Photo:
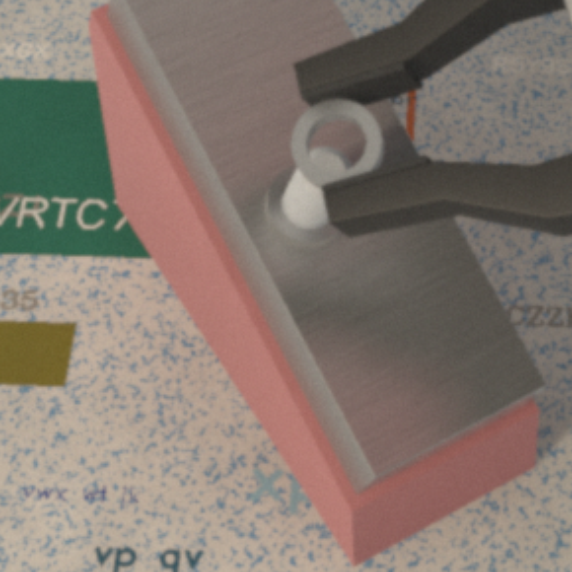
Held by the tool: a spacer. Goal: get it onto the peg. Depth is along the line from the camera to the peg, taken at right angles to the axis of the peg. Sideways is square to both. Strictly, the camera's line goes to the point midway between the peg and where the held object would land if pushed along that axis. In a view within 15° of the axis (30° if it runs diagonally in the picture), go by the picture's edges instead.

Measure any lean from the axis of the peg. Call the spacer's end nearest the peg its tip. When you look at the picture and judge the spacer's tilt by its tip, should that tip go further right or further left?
The tip should go further left.
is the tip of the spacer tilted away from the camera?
yes
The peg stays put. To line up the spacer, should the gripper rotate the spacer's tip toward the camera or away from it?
Rotate the tip 12° toward the camera.
